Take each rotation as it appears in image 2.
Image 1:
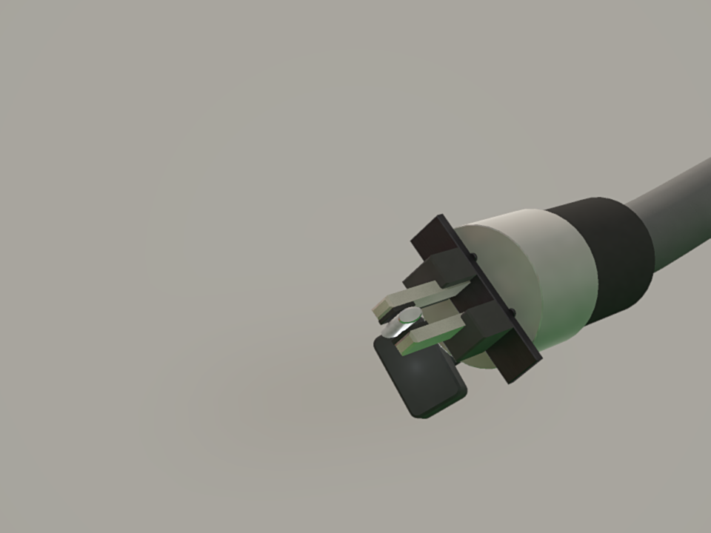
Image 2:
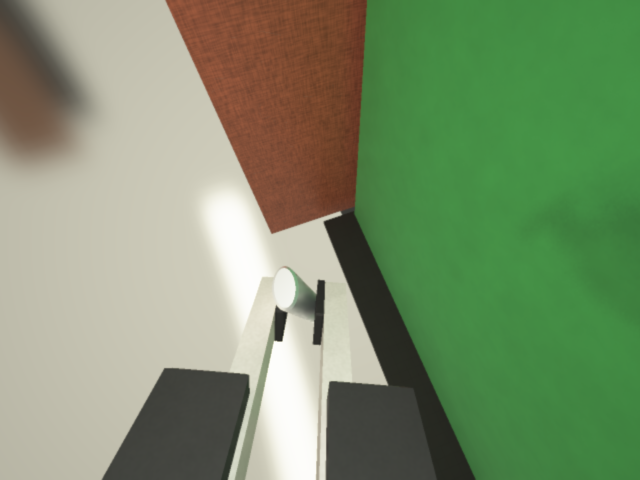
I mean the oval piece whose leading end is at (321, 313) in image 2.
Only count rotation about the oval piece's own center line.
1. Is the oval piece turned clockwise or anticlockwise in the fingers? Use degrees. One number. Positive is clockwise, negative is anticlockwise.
-10.1
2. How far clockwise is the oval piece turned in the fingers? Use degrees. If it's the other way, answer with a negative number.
-10.1
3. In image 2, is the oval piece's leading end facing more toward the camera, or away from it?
away
